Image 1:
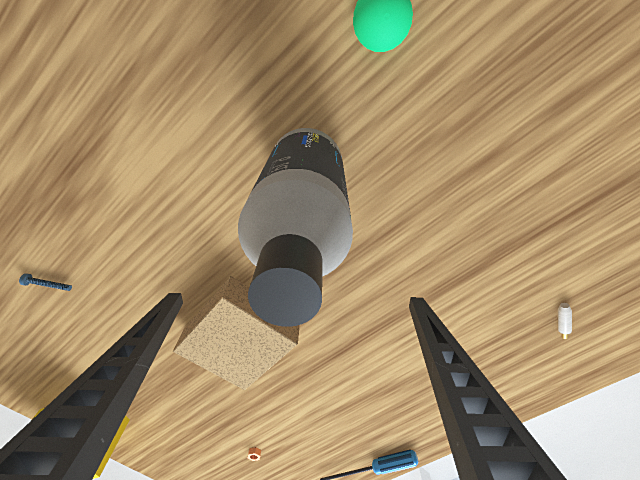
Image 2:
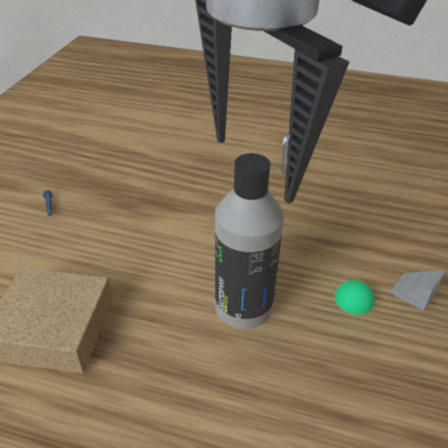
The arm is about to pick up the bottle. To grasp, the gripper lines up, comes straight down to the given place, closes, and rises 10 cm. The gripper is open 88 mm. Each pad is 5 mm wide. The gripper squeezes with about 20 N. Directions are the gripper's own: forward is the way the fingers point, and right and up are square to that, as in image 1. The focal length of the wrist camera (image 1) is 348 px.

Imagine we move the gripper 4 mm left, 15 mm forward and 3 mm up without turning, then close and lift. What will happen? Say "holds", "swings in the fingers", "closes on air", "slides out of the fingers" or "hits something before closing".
holds

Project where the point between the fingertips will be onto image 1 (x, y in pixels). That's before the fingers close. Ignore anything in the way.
(289, 272)

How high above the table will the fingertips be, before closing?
153 mm

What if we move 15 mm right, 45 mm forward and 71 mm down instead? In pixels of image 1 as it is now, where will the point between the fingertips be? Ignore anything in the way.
(329, 346)

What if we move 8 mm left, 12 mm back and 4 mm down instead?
(270, 328)

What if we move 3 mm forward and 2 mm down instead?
(296, 297)

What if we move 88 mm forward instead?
(306, 207)
